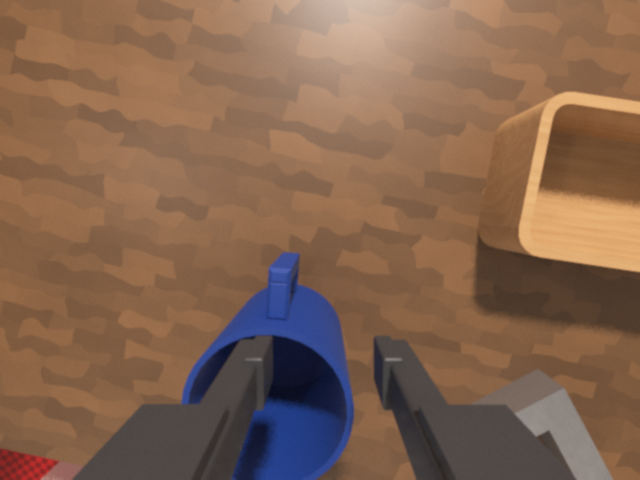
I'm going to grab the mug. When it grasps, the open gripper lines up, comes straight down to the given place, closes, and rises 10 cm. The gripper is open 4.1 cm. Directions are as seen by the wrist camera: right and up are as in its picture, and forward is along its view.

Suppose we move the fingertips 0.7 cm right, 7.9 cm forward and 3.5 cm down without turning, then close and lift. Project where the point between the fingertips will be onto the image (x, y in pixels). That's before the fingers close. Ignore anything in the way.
(332, 366)

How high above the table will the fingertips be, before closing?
5.1 cm

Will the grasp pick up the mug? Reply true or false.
true

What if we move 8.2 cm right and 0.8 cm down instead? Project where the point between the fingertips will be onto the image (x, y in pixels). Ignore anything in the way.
(524, 377)

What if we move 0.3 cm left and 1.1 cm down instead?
(315, 384)

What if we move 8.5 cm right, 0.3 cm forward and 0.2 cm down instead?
(527, 358)

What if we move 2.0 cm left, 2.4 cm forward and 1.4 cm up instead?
(281, 310)
